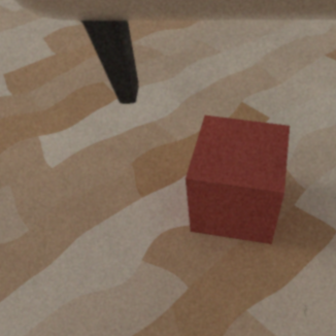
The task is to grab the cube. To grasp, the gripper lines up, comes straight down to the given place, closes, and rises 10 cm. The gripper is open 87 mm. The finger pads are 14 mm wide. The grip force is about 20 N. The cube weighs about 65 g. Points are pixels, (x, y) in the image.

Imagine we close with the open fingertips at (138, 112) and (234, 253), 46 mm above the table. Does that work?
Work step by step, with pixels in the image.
Way in: clear.
Between the pads: nothing. They close 4 mm short of it.
Answer: No.
